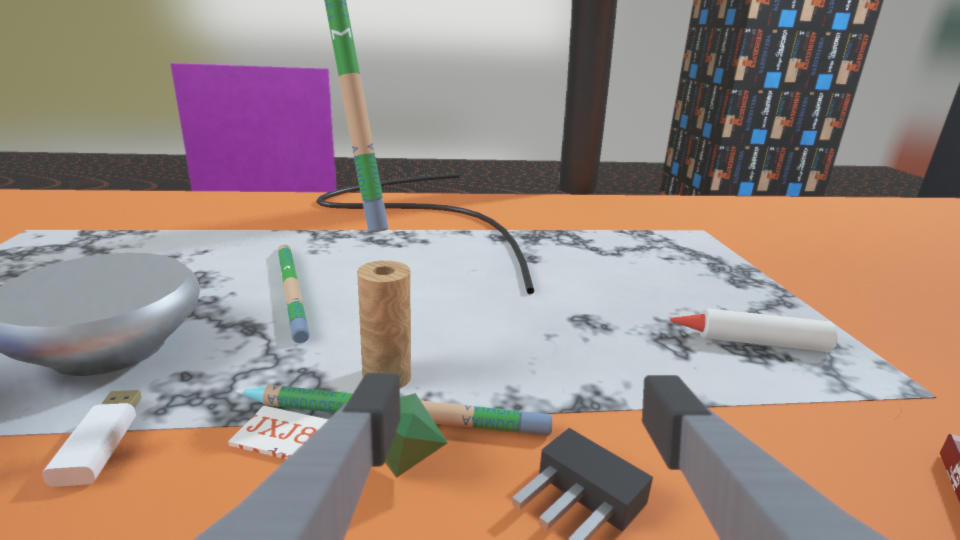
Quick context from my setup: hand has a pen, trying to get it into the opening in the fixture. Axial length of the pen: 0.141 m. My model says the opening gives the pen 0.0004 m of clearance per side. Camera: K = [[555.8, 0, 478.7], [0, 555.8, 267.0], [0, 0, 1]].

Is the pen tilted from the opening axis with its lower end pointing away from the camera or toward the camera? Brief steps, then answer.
If it were straight, the pen would be seen about 70° from end-on
It's seen about 89° from end-on
Its back end leans 89 - 70 = 19° away from the camera, so its lower end points toward the camera
Answer: toward
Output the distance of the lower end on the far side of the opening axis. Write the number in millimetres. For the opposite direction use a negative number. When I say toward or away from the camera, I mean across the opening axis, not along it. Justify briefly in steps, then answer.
Lower end at (378,231), opening at (383,270)
Gap along the axis ≈ 17.5 mm
Pushed straight in, it lands at (379,268)
Its miss has a component of 2.7 px away from the camera
Scale that way ≈ 0.9 px/mm
Offset = 2.7 / 0.9 = 3.0 mm
Answer: 3.0
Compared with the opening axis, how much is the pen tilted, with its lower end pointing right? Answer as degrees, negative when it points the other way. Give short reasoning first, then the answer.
Lower end at (378,231)
50 mm back along its center line: (357,117)
If it were straight, that would be at (375,115)
The difference has a component of 18.7 px left
At about 2.44 px/mm, that's 18.7 / 2.44 = 7.7 mm
Its back end leans asin(7.7 / 50) = 9° that way, so its lower end points right
Answer: 9
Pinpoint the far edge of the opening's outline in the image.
(383,266)
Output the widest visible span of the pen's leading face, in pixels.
16 px
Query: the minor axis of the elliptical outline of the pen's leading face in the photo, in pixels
0 px
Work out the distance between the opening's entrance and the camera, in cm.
25.3 cm
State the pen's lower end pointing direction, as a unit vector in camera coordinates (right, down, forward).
[0.17, 0.98, 0.10]
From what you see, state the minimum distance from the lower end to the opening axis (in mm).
3.5 mm
